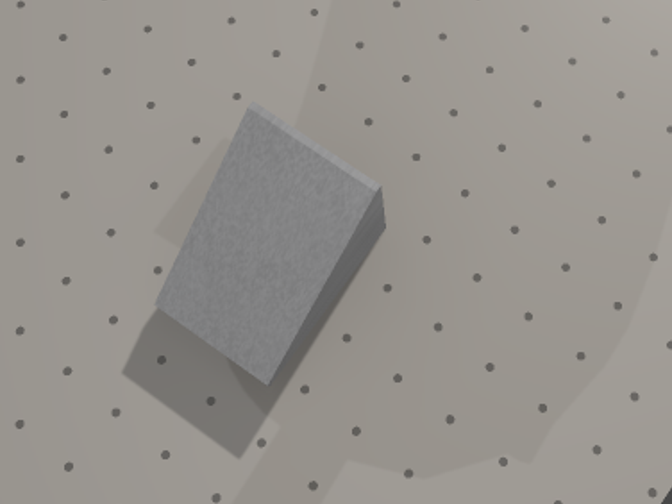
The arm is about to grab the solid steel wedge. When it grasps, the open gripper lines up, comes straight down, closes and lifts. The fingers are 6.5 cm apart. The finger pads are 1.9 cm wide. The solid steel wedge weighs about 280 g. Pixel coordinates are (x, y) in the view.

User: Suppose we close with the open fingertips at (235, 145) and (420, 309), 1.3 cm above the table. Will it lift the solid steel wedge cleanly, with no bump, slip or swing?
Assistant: Yes.
